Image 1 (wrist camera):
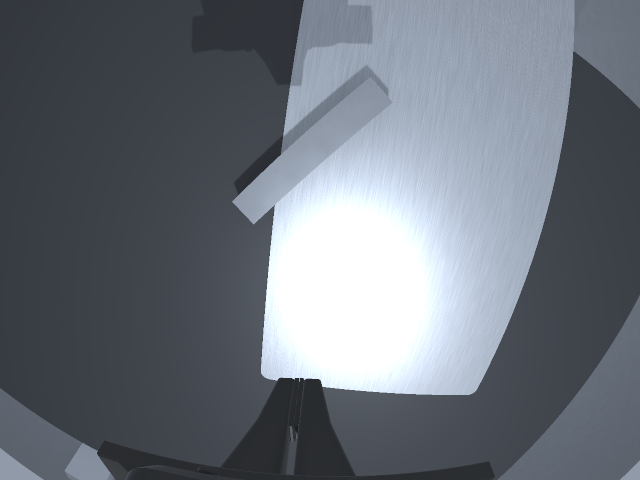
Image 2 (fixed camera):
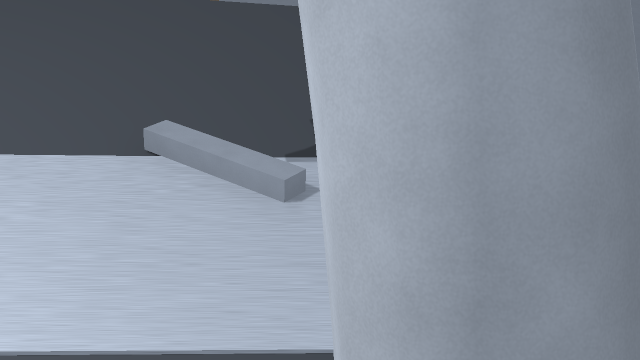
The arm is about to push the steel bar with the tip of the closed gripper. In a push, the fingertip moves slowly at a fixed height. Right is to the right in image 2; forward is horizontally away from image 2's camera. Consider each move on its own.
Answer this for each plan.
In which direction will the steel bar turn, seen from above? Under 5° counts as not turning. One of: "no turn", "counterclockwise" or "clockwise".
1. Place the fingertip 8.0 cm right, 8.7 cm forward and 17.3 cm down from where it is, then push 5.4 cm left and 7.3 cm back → counterclockwise
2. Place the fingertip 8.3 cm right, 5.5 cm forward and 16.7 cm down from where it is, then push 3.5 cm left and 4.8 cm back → counterclockwise
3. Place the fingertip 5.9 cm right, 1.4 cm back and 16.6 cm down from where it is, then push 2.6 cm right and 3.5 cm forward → counterclockwise
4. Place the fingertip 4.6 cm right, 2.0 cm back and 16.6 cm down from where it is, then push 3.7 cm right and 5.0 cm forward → counterclockwise
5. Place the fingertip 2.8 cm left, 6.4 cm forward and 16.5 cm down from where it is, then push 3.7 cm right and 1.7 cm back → no turn
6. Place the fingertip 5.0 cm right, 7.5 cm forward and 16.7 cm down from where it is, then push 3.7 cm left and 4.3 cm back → counterclockwise
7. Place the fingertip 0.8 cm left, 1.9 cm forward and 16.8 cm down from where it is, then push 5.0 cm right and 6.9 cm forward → clockwise
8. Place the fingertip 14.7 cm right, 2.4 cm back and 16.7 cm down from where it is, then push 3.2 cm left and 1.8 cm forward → no turn
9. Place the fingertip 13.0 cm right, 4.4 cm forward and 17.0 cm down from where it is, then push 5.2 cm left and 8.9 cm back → clockwise
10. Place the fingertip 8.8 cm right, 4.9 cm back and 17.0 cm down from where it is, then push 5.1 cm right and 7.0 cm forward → counterclockwise
